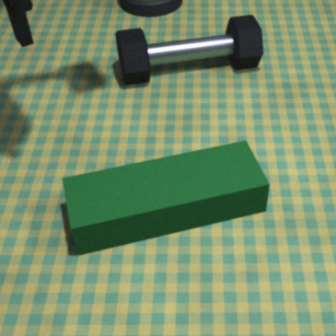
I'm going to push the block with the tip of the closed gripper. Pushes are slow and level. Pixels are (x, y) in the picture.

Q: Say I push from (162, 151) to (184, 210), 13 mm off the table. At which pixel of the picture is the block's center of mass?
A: (166, 195)

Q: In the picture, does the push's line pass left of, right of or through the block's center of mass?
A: Right of it

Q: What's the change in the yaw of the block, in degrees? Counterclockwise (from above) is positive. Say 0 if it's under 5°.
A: -29
